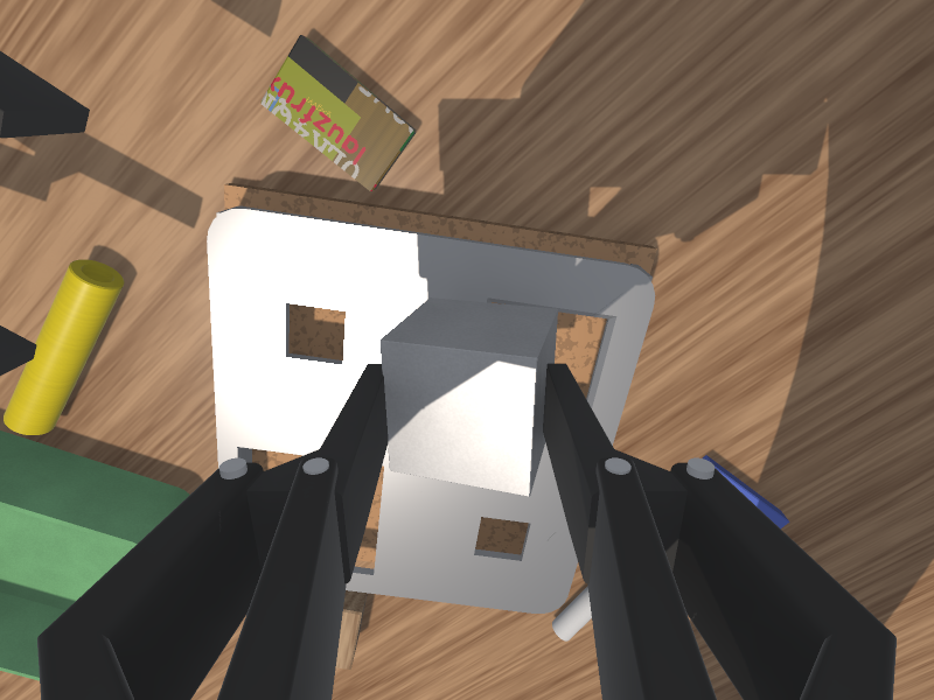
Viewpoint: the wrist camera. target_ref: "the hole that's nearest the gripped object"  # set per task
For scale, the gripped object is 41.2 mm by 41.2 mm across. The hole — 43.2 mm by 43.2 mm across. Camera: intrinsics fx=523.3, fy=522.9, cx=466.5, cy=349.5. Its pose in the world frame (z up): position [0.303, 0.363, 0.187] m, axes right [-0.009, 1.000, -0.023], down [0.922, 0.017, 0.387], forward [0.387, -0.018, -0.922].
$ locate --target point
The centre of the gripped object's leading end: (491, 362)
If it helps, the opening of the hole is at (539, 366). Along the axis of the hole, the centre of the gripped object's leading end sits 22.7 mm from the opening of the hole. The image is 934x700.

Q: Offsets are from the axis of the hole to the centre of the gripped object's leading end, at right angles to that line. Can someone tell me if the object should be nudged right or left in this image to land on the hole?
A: It should be nudged right.
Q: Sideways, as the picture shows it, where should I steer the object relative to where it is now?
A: Further right
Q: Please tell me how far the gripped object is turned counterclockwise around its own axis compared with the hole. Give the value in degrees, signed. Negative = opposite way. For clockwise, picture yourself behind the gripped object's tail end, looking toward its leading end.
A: 8
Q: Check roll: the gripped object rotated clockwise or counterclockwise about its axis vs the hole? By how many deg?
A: 8° counterclockwise
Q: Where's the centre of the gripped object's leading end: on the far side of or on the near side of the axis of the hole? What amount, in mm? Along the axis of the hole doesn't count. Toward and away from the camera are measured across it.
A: 15 mm to the near side
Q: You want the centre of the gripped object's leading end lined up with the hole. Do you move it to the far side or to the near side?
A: far side
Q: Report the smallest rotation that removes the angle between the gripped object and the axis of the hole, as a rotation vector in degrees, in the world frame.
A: [-15, -1, 0]
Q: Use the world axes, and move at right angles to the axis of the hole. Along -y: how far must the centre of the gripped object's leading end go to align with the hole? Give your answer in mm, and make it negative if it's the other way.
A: -19
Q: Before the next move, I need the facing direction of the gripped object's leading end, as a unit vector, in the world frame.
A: [-0.02, 0.26, -0.96]
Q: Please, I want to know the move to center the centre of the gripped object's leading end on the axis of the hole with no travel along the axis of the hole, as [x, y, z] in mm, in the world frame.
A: [11.3, 18.9, 0.0]
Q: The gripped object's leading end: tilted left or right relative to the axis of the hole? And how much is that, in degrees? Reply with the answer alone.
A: 15° right
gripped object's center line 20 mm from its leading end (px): (474, 390)
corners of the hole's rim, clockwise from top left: (492, 303), (609, 320), (582, 423), (474, 408)
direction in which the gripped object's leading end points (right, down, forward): [0.29, -0.38, 0.88]
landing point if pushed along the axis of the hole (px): (489, 337)
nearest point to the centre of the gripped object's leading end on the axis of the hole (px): (546, 394)
